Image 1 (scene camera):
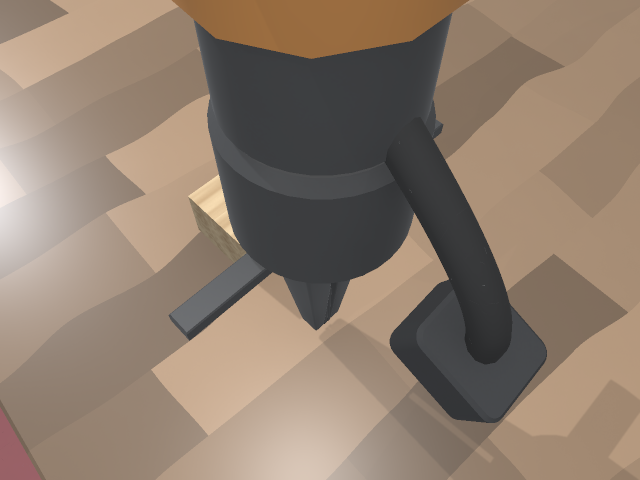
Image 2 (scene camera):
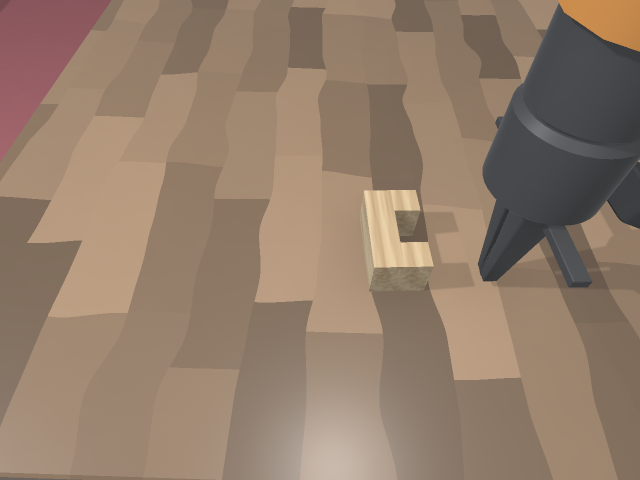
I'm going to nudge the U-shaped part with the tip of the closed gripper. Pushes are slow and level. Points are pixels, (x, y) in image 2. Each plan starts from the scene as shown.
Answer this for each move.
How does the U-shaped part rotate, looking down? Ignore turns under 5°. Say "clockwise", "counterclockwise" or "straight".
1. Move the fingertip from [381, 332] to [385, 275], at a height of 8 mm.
straight
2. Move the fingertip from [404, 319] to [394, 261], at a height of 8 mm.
straight
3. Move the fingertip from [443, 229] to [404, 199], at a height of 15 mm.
counterclockwise
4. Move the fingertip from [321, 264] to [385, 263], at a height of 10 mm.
counterclockwise
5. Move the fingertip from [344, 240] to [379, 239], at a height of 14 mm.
straight
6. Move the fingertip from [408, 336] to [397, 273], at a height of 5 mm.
straight
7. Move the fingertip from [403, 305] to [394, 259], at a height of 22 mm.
straight
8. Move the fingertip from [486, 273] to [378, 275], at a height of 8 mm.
clockwise
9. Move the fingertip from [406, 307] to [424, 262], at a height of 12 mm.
counterclockwise
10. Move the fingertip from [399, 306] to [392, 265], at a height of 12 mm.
straight
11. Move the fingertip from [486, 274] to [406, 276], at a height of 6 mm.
clockwise
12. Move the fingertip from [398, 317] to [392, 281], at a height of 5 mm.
straight
